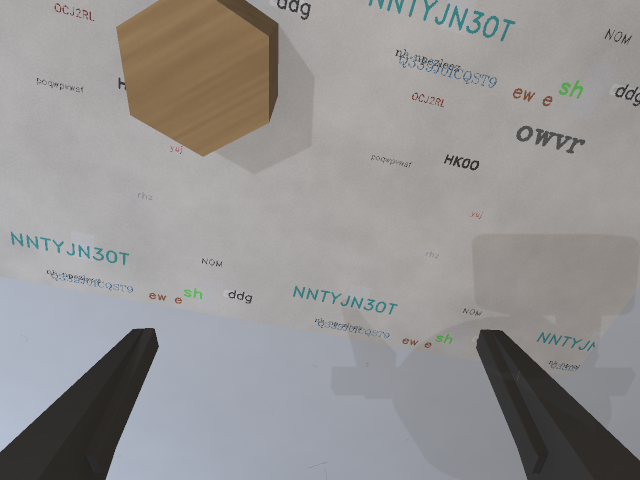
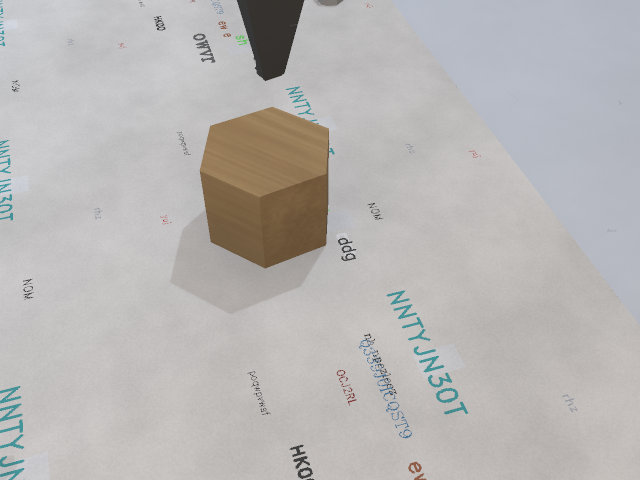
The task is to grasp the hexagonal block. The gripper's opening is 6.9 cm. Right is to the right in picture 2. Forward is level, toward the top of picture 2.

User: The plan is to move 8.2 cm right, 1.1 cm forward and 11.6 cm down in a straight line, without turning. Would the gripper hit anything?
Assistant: No.
